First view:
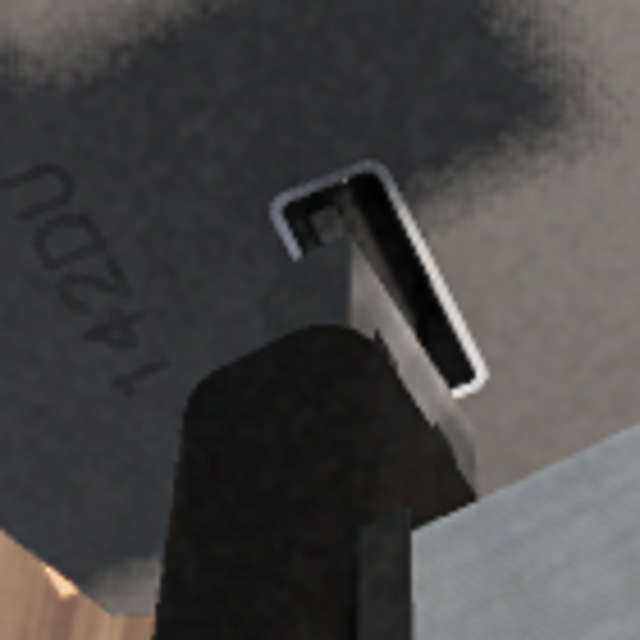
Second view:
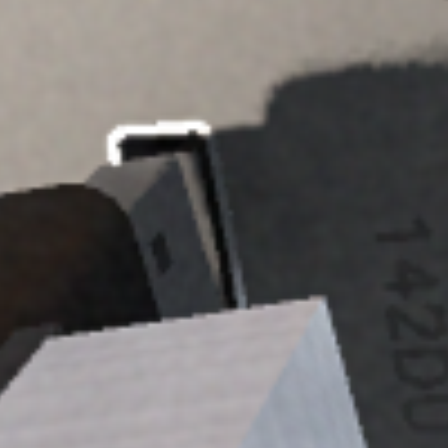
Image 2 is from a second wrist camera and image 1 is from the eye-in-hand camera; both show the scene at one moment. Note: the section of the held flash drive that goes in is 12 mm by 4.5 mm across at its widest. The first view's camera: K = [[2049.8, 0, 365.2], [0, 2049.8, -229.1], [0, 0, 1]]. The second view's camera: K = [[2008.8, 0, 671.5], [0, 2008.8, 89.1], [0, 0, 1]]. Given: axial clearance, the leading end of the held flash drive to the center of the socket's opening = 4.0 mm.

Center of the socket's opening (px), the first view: [380, 293]
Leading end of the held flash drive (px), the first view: [370, 351]
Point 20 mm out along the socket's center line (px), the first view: [381, 568]
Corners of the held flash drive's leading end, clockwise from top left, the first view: [263, 273], [348, 229], [475, 428], [391, 469]
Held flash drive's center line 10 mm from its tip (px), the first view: [371, 486]
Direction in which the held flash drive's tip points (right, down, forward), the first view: [0.00, -0.29, 0.96]
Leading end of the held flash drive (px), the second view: [168, 261]
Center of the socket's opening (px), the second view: [180, 239]
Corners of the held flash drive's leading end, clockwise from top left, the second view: [96, 164], [178, 151], [238, 356], [159, 367]
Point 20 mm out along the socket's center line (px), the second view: [48, 411]
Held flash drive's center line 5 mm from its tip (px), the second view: [137, 301]
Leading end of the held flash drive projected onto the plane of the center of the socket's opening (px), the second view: [191, 231]
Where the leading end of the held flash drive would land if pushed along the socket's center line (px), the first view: [370, 304]
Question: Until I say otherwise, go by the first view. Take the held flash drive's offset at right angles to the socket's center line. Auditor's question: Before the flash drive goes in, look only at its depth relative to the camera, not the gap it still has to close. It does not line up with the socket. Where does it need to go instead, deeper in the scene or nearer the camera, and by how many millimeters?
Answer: Nearer the camera, 1 mm
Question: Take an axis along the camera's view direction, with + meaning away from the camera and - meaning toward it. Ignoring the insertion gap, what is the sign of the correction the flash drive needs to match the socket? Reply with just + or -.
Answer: -
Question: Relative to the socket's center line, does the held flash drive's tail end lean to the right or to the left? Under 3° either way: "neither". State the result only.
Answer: neither
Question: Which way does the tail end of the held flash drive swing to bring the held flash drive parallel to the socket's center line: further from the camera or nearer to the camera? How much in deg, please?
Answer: 0°
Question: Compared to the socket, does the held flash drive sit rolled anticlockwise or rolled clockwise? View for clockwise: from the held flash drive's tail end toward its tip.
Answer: Anticlockwise
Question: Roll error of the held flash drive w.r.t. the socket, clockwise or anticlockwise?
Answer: Anticlockwise
